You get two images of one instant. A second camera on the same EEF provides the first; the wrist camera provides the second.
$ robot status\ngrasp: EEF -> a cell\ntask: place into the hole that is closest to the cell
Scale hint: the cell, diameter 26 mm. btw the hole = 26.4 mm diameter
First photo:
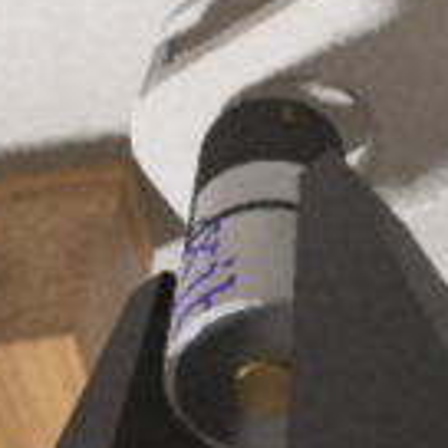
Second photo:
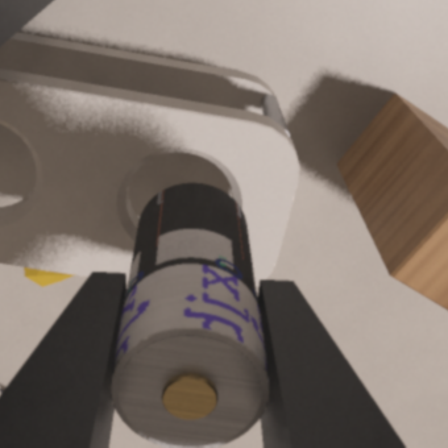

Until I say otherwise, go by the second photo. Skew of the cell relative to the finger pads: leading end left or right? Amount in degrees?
0 deg

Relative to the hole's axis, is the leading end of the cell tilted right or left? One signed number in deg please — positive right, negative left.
0

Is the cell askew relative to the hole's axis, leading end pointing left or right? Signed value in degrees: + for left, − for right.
0

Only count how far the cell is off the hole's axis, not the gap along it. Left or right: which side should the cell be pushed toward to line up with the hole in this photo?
left

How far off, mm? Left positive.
-3 mm

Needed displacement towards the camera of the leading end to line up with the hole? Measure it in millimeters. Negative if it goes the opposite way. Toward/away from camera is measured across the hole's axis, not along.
4

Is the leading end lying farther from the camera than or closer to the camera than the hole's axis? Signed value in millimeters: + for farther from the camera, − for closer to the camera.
4

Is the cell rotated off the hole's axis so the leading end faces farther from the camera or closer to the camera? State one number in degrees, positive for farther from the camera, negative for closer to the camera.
0
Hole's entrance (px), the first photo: (300, 150)
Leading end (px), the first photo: (272, 161)
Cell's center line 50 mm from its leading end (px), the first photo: (270, 383)
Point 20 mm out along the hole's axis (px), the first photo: (303, 215)
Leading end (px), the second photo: (192, 230)
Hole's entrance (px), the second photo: (179, 205)
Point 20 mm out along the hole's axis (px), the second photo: (176, 251)
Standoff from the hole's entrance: 5 mm
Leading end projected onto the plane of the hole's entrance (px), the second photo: (192, 220)
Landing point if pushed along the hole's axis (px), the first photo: (272, 146)
